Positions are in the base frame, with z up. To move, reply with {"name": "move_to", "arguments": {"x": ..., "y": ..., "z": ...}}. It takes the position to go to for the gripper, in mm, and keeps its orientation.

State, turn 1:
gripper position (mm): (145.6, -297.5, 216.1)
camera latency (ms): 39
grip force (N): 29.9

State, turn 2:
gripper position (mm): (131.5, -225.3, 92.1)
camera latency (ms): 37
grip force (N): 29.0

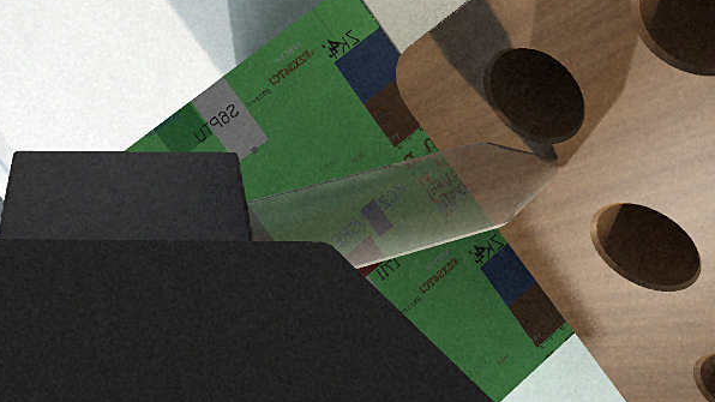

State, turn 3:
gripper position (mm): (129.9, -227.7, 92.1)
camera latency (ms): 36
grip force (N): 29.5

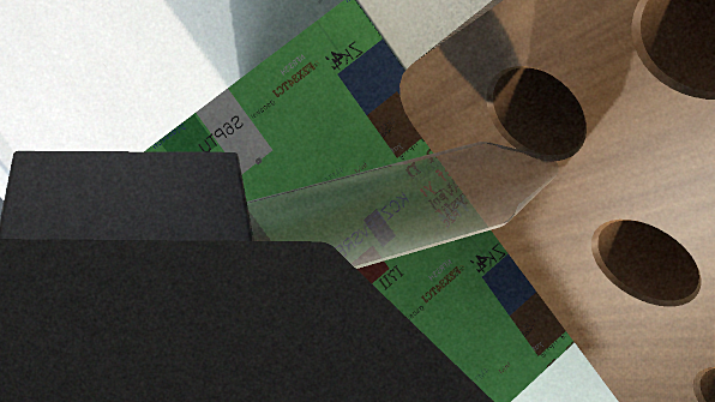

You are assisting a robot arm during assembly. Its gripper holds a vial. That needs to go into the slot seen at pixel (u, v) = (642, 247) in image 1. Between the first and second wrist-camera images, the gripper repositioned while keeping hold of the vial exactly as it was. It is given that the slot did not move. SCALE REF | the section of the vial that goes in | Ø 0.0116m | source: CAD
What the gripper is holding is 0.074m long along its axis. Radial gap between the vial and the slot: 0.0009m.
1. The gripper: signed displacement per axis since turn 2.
(-1.6, -2.4, 0.0)
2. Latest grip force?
29.5 N
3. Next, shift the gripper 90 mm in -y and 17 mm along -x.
{"name": "move_to", "arguments": {"x": 112.9, "y": -317.7, "z": 92.1}}
